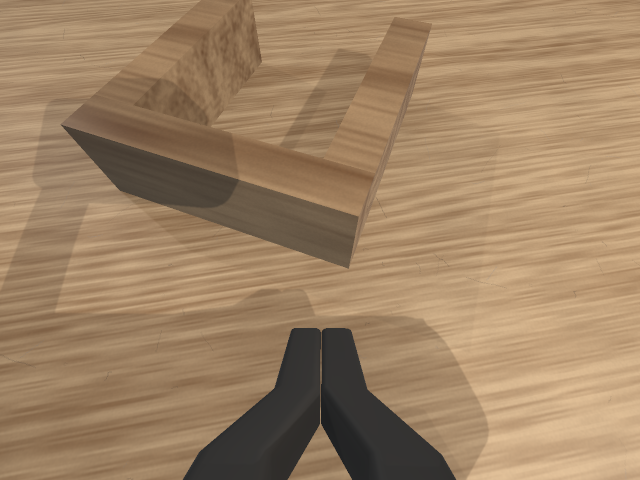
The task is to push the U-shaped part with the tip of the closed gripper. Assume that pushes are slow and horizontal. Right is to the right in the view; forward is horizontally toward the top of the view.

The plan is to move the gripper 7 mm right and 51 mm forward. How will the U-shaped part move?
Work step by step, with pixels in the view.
The push goes from (321, 348) to (339, 193).
In the view, it goes mostly up.
The center of mass is at (264, 124).
The push's line passes right of the center of mass.
Pushing up, right of the center of mass, turns it counterclockwise.
Answer: It slides, and turns counterclockwise by about 15° (seen from above).
